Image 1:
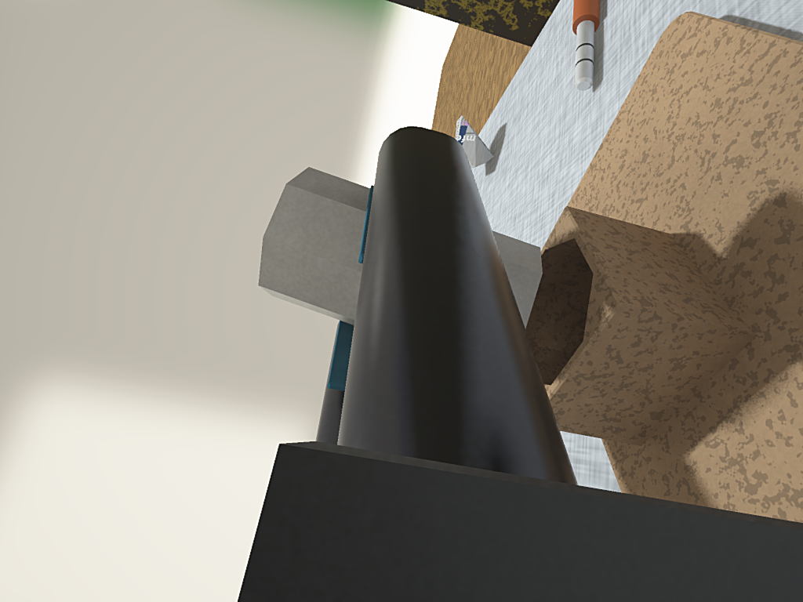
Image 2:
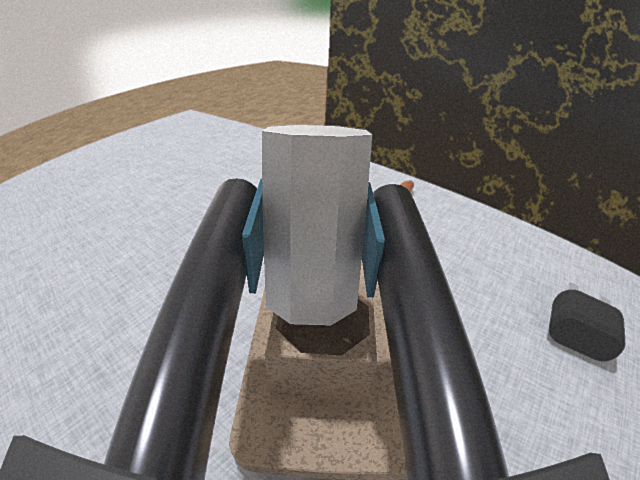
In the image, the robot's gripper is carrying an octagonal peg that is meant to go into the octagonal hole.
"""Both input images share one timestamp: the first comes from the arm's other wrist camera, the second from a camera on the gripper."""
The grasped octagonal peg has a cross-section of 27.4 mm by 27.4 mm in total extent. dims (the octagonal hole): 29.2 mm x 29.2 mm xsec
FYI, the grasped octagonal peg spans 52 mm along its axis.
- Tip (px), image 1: (513, 312)
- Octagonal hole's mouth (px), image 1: (547, 312)
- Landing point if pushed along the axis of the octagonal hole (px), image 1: (535, 317)
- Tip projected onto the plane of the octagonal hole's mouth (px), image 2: (311, 309)
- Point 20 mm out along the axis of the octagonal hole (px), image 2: (327, 270)
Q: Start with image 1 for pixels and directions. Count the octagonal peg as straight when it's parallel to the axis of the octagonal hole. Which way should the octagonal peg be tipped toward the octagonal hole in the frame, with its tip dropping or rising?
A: rising
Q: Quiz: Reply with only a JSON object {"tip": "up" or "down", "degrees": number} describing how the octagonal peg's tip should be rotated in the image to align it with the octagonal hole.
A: {"tip": "up", "degrees": 7}
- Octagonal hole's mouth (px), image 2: (323, 317)
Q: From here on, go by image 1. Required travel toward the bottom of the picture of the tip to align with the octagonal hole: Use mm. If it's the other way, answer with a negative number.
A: -1.6
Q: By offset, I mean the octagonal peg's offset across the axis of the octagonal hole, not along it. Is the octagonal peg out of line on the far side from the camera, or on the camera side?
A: On the far side from the camera, 4.9 mm.
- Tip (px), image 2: (311, 298)
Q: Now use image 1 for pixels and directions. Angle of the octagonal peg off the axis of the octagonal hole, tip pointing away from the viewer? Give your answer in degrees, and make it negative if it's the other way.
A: -11
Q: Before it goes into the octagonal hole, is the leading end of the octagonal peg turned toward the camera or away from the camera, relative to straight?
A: toward
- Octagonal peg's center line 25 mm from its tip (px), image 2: (313, 224)
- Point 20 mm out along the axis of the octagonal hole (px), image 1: (455, 291)
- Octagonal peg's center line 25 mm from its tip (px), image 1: (404, 273)
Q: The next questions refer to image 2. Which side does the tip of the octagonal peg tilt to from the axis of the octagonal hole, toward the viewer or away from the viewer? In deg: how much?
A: 13° toward
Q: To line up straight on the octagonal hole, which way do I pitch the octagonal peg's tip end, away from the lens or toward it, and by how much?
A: Away from the lens, 13°
